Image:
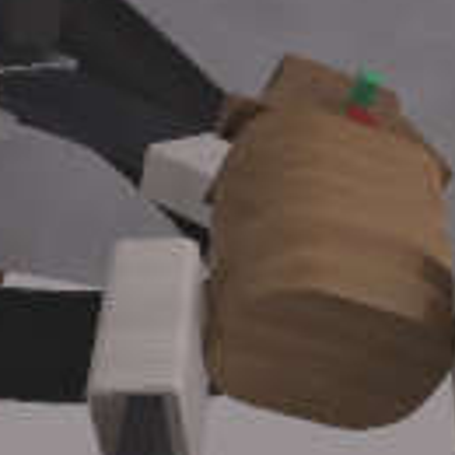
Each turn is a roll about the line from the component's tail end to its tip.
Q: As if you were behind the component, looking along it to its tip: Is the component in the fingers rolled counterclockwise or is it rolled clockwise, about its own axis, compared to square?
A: Clockwise
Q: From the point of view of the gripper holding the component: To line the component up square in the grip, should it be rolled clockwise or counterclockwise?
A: Counterclockwise
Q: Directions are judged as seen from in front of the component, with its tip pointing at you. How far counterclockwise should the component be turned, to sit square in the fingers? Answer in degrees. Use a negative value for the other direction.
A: -26
